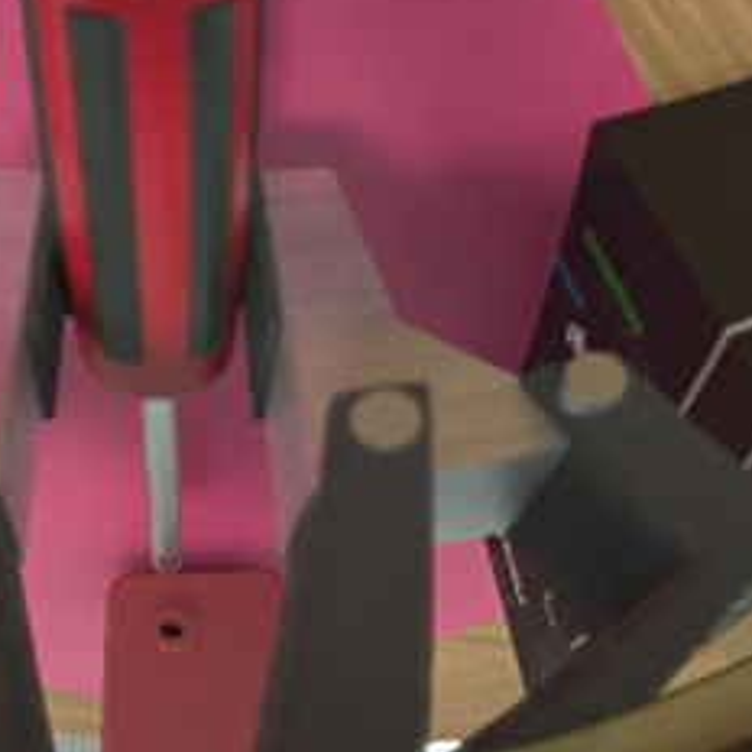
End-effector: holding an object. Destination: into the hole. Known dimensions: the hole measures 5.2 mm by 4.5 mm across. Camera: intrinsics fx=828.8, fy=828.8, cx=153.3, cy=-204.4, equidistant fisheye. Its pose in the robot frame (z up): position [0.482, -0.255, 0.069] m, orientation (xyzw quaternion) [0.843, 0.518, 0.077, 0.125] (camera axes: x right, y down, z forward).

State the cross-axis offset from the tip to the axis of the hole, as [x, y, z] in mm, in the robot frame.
[0.6, 1.1, 1.7]

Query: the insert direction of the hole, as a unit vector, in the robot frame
[0.89, -0.45, 0.00]

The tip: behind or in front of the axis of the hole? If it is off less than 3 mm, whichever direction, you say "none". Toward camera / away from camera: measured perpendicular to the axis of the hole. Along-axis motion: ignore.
none

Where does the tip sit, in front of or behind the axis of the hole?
Behind

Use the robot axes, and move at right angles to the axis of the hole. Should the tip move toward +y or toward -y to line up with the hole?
+y

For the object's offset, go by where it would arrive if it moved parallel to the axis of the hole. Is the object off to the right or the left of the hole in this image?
The left

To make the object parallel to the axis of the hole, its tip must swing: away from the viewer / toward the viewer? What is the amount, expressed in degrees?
0°

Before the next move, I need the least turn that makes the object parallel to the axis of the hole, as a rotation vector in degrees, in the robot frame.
[0, 0, -2]

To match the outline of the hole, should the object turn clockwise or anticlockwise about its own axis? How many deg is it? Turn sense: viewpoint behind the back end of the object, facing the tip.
Can't tell exactly from this view: probably between 14° clockwise and 25° anticlockwise. I'd look again from closer, or from another side.

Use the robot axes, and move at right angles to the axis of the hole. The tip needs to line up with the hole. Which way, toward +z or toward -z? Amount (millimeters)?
+z, 2 mm

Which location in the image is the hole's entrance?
[172, 629]

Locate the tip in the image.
[167, 564]

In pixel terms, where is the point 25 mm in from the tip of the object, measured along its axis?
[164, 507]

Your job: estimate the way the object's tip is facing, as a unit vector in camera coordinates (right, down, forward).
[0.03, 0.96, 0.29]

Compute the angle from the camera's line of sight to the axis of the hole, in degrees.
16°

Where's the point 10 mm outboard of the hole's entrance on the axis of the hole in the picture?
[173, 616]

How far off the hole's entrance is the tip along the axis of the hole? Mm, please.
Can't tell exactly at this size: about 26 to 45 mm. A closer look would help.

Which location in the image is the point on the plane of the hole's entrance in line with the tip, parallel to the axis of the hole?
[165, 621]

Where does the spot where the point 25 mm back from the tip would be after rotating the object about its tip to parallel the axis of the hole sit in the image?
[169, 507]
